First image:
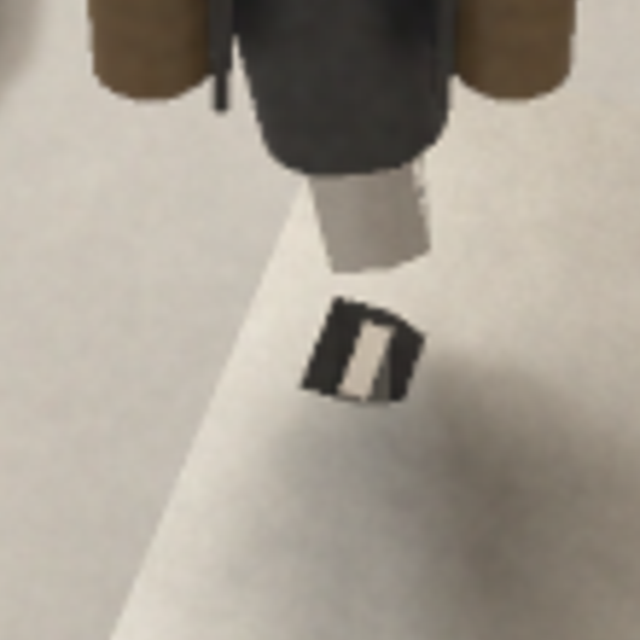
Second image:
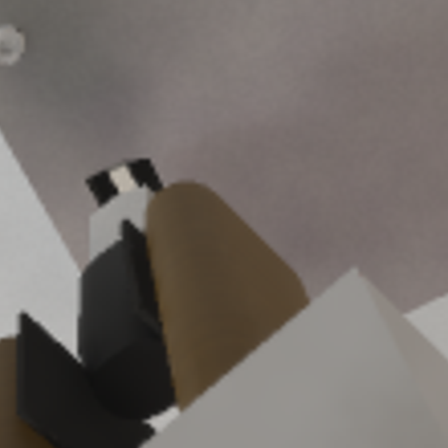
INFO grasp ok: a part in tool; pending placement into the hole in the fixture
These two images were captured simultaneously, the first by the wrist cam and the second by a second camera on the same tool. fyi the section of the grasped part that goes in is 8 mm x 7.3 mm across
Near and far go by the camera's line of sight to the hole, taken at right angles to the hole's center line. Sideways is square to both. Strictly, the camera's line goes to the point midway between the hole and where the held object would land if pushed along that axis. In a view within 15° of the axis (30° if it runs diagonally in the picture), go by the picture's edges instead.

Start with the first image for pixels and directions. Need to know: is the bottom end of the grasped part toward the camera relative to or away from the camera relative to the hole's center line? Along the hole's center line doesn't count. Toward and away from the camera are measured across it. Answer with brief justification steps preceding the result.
The first image: tip at (381,229), hole at (365,354)
The second image: tip at (137,218), hole at (129,192)
Let g be the gap along the axis, d the offset away from the first image's camera, and s the offset to the right in the first image
s ≈ 1.2 mm
In the first image it looks 9.1 mm out along the axis: 0.51 g + 0.86 d - 0.01 s = 9.1
In the second image it looks 3.1 mm out along the axis: 0.52 g - 0.79 d - 0.32 s = 3.1
Solving: g = 12.0 mm, d = 3.5 mm
So: Away
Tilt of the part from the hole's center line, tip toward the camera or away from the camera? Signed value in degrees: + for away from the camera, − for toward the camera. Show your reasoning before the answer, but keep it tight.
Tip at (381,229)
20 mm back along its center line: (337,39)
If it were straight, that would be at (382,59)
The difference has a component of 22.3 px away from the camera
At about 11.47 px/mm, that's 22.3 / 11.47 = 1.9 mm
Its tail end leans asin(1.9 / 20) = 5° that way, so its tip points toward the camera
So: -5
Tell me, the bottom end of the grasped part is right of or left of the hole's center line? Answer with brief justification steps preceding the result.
Tip at (381,229), hole at (365,354)
Gap along the axis ≈ 12.0 mm
Pushed straight in, it lands at (380,316)
Its miss has a component of 14.8 px right
Scale that way ≈ 12.79 px/mm
Offset = 14.8 / 12.79 = 1.2 mm
So: Right
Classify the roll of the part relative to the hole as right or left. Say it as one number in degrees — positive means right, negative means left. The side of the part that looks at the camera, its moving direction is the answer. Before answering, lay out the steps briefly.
Across its tip, its midline runs from (332,234) to (430,225)
Matched to the hole, that would run from (335,222) to (428,237)
So it's rolled about 18° right
So: 18
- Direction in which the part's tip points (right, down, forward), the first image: [0.16, 0.73, 0.66]
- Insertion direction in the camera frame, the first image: [0.01, 0.67, 0.74]
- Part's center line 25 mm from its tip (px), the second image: (143,352)
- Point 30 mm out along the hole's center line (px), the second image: (185,331)
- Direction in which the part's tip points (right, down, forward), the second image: [0.03, -0.59, 0.81]
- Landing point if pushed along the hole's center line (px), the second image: (117,169)
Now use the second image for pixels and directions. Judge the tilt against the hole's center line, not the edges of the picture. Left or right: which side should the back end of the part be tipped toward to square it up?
Right
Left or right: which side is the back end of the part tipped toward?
Left
